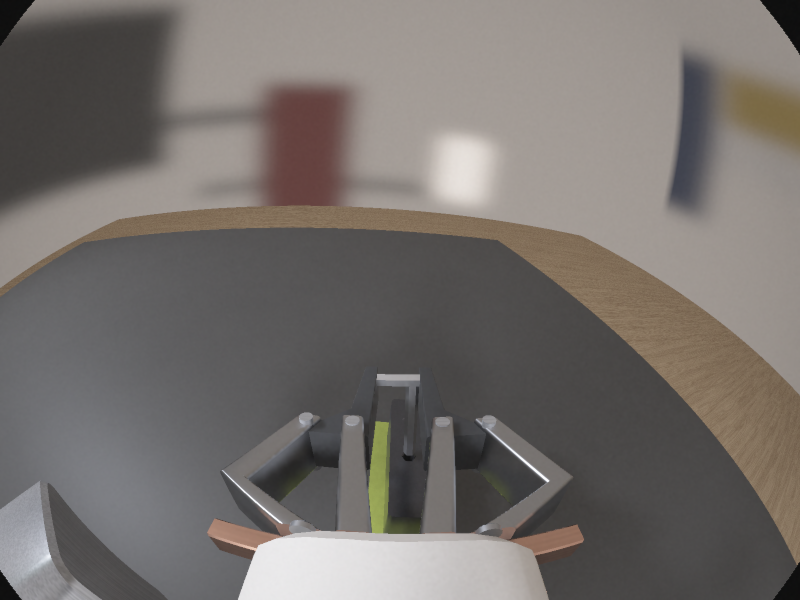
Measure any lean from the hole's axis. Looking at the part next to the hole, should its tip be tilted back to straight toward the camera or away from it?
Its tip should be tilted back away from the camera.

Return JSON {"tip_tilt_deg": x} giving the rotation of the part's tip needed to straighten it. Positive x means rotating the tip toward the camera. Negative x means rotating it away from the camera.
{"tip_tilt_deg": -11}

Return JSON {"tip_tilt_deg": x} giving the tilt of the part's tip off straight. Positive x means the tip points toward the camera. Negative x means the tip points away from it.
{"tip_tilt_deg": 11}

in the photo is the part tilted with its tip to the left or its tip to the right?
right

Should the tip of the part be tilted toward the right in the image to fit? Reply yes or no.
no
